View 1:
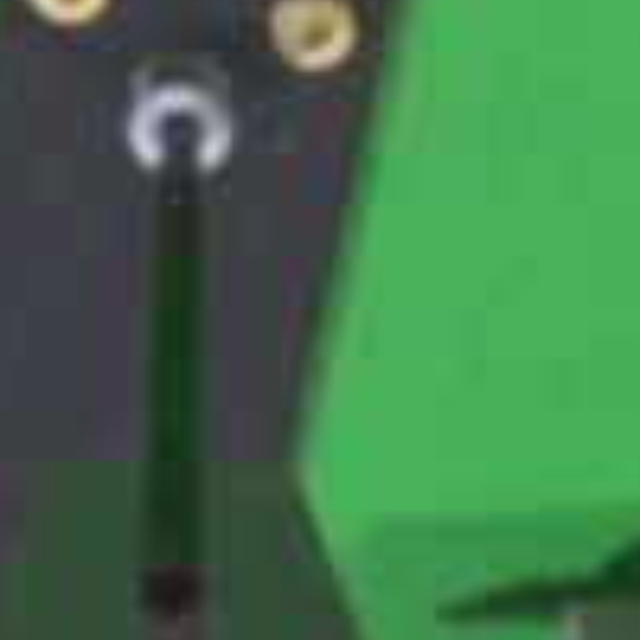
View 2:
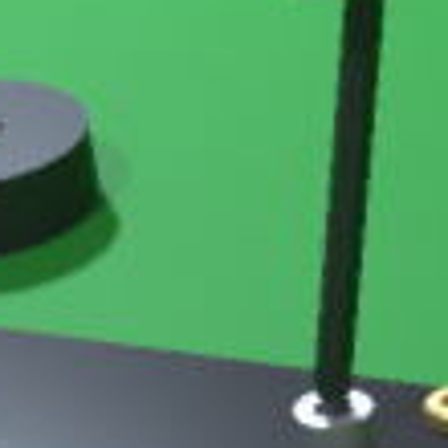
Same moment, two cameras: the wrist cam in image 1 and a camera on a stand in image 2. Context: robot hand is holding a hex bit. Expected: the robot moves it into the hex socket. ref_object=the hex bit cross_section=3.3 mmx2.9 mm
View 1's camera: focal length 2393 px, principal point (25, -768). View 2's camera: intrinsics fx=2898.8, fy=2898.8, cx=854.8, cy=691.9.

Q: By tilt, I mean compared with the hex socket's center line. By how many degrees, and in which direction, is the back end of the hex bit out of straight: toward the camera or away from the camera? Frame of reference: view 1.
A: 11°, toward the camera

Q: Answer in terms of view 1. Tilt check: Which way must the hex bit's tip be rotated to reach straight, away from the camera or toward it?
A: The tip must be rotated 11° toward the camera.

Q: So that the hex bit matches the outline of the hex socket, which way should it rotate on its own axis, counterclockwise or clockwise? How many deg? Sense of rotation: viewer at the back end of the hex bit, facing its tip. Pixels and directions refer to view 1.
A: Unclear from this view: probably between 23 deg clockwise and 8 deg counterclockwise. I'd look again from closer, or from another side.

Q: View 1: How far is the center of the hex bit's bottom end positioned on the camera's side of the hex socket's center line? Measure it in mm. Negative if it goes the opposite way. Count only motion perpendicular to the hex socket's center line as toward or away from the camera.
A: 0.0

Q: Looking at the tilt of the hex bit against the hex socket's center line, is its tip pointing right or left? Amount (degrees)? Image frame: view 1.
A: 0 deg
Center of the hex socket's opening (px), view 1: (180, 131)
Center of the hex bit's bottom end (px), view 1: (180, 143)
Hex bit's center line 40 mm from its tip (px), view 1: (172, 488)
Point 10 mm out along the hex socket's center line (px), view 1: (179, 226)
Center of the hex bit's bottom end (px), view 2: (331, 394)
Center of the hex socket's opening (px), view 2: (333, 407)
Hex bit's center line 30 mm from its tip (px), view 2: (358, 75)
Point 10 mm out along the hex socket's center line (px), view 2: (320, 304)
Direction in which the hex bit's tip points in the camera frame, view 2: [-0.18, 0.79, 0.58]
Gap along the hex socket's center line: 1.3 mm
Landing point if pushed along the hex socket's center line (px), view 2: (332, 407)
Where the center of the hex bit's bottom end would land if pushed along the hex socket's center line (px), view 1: (180, 132)

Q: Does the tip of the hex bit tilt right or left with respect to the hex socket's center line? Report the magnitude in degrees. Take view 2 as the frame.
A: Left, 10 deg
